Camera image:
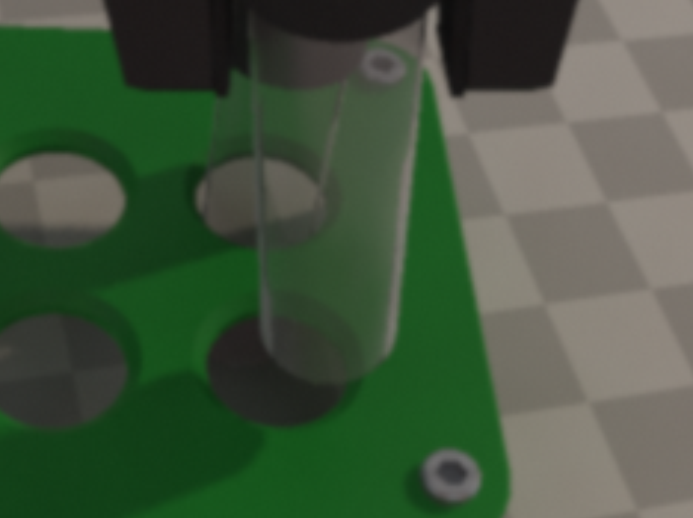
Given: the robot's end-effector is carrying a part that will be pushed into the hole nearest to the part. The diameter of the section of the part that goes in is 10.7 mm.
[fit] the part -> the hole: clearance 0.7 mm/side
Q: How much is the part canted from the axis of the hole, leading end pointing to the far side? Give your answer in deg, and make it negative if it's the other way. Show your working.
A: If it were straight, the part would be seen about 37° from end-on
It's seen about 31° from end-on
Its tail end leans 37 - 31 = 6° to the near side, so its leading end points to the far side
Answer: +6
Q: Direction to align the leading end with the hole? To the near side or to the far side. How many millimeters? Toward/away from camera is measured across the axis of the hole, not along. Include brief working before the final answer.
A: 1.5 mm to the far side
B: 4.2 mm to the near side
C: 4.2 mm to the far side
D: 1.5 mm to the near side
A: Leading end at [328, 331], hole at [279, 358]
Gap along the axis ≈ 7.2 mm
Pushed straight in, it lands at [316, 381]
Its miss has a component of 14.2 px to the near side
Scale that way ≈ 9.76 px/mm
Offset = 14.2 / 9.76 = 1.5 mm
Answer: A
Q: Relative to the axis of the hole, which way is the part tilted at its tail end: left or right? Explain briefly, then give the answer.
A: Leading end at [328, 331]
30 mm back along its center line: [335, 84]
If it were straight, that would be at [394, 59]
The difference has a component of 51.9 px left
At about 15.62 px/mm, that's 51.9 / 15.62 = 3.3 mm
Its tail end leans asin(3.3 / 30) = 6° that way, so its leading end points right
Answer: left
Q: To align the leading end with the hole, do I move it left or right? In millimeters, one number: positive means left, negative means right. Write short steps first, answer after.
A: Leading end at [328, 331], hole at [279, 358]
Gap along the axis ≈ 7.2 mm
Pushed straight in, it lands at [316, 381]
Its miss has a component of 41.2 px right
Scale that way ≈ 11.92 px/mm
Offset = 41.2 / 11.92 = 3.5 mm
Answer: +3.5
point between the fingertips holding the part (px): [337, 65]
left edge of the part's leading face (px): [269, 321]
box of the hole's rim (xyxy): [206, 301, 350, 419]
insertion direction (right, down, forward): [-0.13, 0.63, 0.76]
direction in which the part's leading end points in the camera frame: [0.00, 0.57, 0.82]
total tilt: 9 deg
